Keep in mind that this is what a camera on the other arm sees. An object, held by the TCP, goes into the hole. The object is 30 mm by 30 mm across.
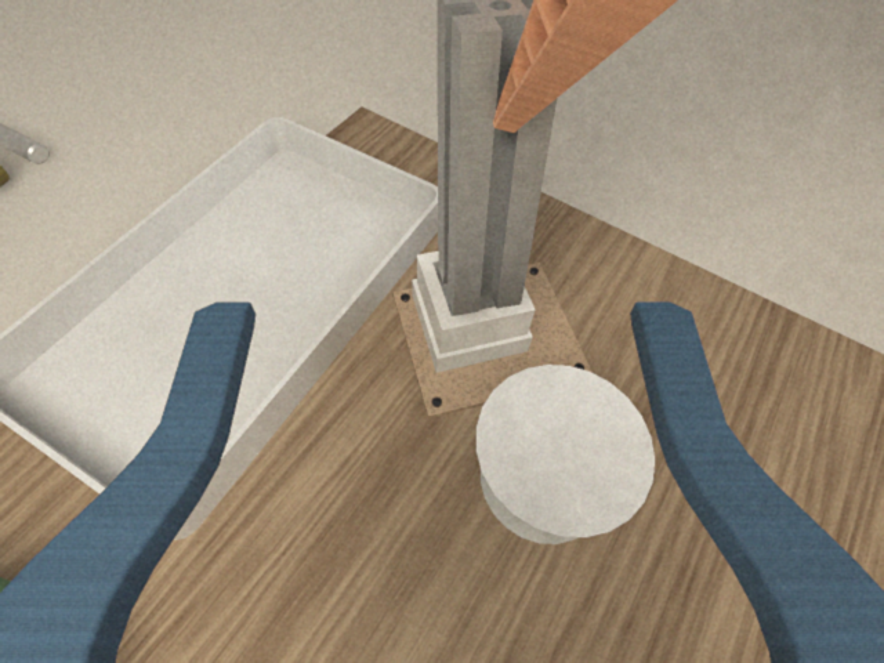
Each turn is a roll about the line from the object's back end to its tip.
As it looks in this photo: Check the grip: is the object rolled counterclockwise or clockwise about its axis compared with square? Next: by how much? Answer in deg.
7° counterclockwise
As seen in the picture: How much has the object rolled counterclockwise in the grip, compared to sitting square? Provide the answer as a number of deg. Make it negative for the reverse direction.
7
